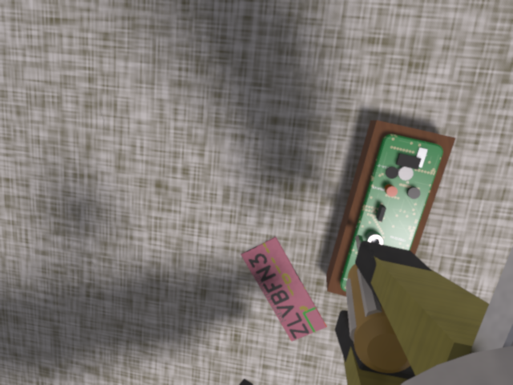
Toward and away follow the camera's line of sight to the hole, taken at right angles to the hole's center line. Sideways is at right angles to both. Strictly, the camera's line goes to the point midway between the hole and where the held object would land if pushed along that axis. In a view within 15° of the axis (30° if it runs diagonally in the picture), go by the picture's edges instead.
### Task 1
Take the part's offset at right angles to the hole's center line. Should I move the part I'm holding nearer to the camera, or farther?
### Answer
I should move it farther.
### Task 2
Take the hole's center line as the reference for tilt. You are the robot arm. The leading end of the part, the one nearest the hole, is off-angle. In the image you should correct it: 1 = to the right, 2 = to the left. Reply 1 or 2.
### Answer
2
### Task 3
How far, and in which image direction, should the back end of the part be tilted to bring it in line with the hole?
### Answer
2° to the right
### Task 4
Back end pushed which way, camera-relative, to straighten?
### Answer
Away from the camera.
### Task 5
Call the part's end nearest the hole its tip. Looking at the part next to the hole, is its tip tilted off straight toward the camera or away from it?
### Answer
Its tip is tilted off away from the camera.
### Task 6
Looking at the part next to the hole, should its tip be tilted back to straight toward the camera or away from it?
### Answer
Its tip should be tilted back toward the camera.
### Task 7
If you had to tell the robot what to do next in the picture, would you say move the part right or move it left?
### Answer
I'd say move it right.
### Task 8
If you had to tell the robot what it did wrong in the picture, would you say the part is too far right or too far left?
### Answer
I'd say it's too far left.
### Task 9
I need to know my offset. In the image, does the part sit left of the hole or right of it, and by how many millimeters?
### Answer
Left of it, 6.8 mm
